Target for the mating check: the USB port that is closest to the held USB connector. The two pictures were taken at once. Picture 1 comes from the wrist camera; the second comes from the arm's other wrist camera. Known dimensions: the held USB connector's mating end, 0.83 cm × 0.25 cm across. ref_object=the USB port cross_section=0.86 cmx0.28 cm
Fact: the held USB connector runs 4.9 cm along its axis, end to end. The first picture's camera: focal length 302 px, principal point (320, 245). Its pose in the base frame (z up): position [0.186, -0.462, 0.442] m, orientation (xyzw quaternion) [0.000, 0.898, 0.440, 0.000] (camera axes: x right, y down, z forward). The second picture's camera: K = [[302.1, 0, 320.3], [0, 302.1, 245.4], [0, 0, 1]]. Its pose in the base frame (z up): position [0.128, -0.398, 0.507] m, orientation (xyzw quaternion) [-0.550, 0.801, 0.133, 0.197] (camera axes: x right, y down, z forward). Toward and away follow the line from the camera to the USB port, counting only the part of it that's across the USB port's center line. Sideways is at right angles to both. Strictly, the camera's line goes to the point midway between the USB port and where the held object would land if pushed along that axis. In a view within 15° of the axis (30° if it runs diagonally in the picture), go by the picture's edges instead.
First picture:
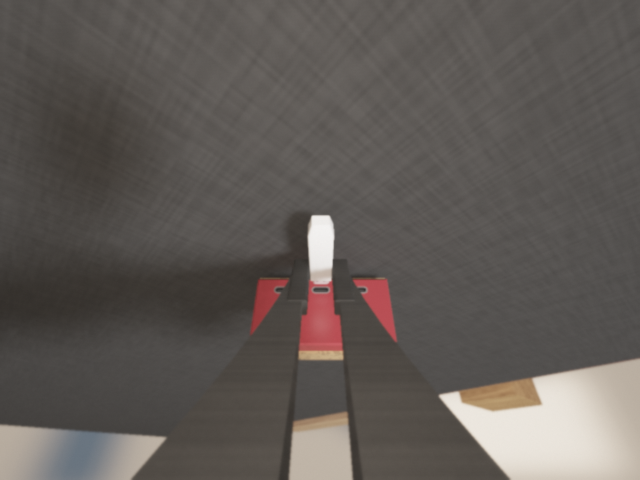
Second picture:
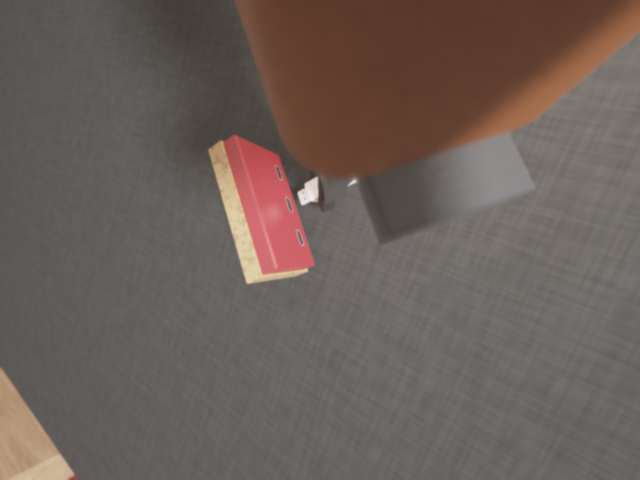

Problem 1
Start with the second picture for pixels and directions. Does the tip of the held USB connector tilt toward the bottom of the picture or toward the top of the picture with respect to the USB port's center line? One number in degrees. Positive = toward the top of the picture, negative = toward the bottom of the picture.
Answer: 0
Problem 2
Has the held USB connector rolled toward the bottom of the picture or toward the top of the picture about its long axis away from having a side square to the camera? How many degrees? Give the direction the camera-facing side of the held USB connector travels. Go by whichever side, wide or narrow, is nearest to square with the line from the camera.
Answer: Hard to tell from this view: somewhere between 40 deg up and 7 deg up. A closer look or another angle would help.
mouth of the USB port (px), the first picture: (320, 289)
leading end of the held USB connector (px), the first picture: (320, 282)
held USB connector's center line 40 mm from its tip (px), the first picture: (320, 234)
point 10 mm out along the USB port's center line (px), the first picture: (320, 280)
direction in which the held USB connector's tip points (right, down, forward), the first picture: [0.00, 0.61, 0.80]
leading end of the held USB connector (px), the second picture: (300, 198)
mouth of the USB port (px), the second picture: (289, 204)
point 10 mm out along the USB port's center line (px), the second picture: (302, 197)
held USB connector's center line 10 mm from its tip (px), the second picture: (314, 191)
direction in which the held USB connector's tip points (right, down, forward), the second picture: [-0.82, 0.36, 0.44]
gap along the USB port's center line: 8.2 mm
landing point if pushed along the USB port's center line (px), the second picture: (289, 204)
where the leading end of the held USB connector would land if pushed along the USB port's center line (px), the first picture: (320, 289)
